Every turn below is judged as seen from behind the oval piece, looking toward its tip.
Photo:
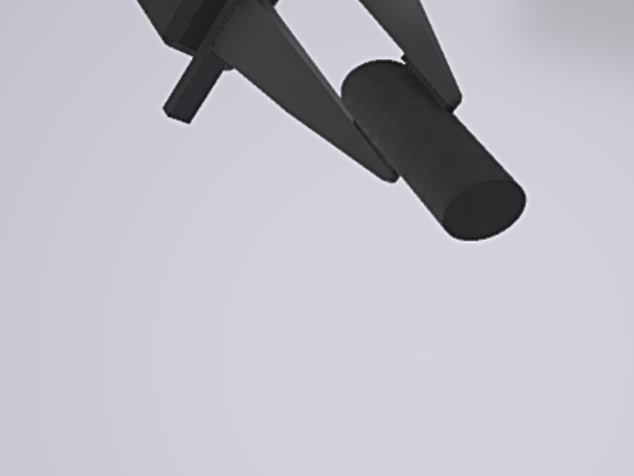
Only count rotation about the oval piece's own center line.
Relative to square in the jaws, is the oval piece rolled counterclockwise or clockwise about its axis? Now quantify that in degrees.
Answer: clockwise, 8.5°
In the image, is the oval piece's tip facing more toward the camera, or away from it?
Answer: toward
